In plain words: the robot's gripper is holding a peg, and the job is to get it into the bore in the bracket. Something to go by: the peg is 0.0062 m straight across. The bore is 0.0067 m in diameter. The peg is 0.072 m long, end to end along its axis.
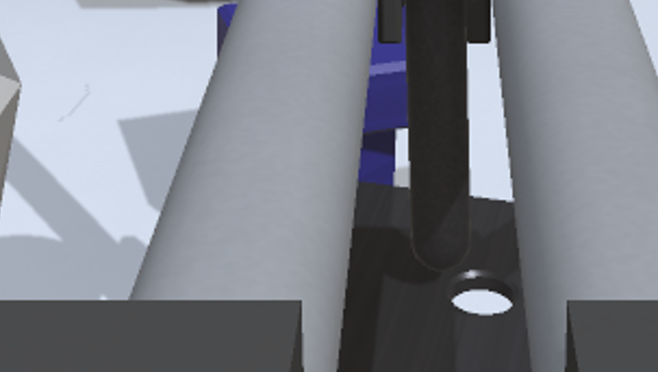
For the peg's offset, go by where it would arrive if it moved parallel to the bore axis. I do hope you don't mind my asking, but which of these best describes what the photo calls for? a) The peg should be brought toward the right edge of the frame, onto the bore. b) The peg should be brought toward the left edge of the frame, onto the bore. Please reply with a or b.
a
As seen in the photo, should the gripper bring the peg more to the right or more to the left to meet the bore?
It should bring it more to the right.
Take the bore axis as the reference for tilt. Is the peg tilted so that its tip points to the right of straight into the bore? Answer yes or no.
yes
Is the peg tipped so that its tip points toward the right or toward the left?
Its tip points toward the right.
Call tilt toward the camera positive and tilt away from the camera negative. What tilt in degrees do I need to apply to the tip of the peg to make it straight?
-12.4°
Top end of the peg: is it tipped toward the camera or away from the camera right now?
away
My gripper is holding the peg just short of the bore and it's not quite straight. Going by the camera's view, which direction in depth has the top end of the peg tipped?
Away from the camera
